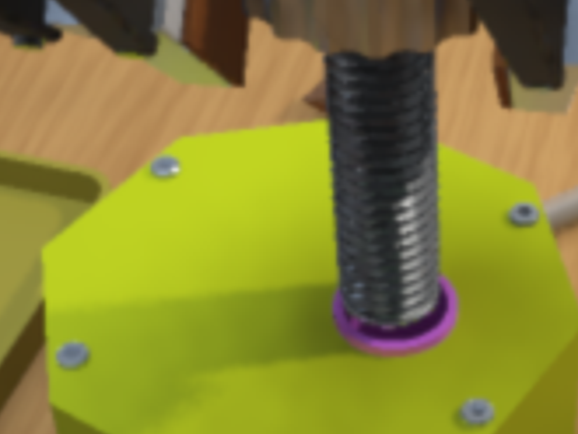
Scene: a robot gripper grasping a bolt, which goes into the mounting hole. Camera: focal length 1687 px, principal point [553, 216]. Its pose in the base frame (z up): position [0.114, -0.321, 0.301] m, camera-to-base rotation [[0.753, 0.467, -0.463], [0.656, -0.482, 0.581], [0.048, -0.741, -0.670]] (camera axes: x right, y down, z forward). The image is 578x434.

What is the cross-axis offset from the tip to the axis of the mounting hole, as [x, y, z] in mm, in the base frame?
[0.8, 0.7, 0.0]
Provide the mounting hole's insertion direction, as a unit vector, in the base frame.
[0.00, 0.00, -1.00]
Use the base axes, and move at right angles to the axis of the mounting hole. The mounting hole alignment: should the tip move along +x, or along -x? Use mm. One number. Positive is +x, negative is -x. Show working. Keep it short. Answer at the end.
Move right ≈ 1.1 mm, along [0.70, 0.72, 0.00]
Move farther from the camera ≈ 0.0 mm, along [-0.72, 0.70, 0.00]
x: 1.1 × 0.7 + 0.0 × -0.72 = 0.8 mm
Final answer: 0.8
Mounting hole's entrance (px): [395, 303]
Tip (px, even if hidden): [389, 293]
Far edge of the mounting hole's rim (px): [394, 266]
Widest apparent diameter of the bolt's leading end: 92 px
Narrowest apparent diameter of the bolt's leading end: 64 px
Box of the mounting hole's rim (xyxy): [342, 266, 448, 341]
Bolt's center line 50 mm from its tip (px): [381, 91]
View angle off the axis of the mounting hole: 45°
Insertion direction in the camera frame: [-0.05, 0.74, 0.67]
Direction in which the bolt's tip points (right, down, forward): [-0.04, 0.74, 0.67]
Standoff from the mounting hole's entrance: 2.7 mm
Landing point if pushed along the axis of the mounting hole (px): [390, 303]
